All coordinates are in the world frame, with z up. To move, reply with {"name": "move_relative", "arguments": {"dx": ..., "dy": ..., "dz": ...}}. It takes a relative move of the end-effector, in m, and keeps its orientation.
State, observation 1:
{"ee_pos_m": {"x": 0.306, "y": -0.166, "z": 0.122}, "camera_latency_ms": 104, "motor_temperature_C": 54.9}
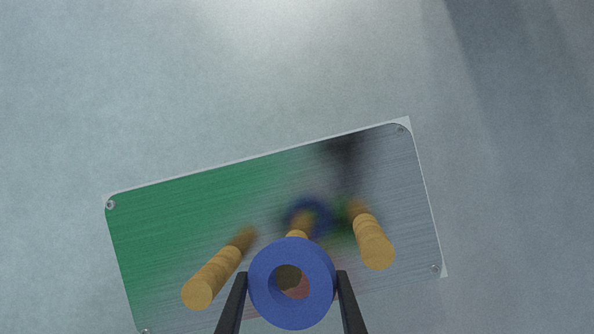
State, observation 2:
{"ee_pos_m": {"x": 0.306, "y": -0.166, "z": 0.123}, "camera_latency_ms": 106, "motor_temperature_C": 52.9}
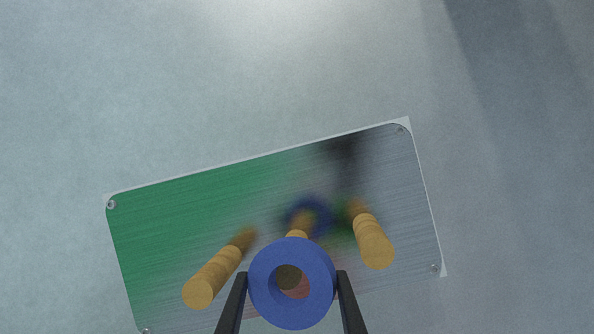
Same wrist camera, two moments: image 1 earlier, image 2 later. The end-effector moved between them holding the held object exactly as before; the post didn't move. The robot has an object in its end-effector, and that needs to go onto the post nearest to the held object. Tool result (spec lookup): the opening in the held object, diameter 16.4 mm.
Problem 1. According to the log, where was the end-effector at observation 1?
{"x": 0.306, "y": -0.166, "z": 0.122}
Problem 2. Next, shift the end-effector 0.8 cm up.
{"name": "move_relative", "arguments": {"dx": 0.000, "dy": 0.000, "dz": 0.008}}
